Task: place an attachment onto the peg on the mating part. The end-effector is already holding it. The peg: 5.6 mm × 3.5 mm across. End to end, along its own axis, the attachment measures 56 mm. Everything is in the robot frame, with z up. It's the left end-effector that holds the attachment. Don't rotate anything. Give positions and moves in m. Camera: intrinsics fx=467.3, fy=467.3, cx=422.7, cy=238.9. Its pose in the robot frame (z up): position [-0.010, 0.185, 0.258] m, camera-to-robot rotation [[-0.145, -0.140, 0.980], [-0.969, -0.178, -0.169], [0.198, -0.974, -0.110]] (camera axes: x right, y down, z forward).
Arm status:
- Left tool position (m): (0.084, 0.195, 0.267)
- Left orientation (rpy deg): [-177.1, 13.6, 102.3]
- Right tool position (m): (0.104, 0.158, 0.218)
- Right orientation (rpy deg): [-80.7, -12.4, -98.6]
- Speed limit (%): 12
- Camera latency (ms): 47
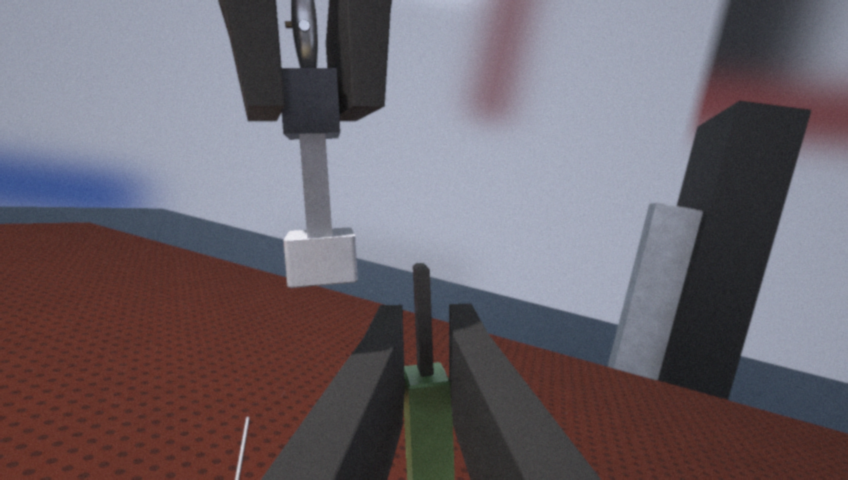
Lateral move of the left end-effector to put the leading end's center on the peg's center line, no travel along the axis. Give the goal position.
(0.104, 0.173, 0.272)
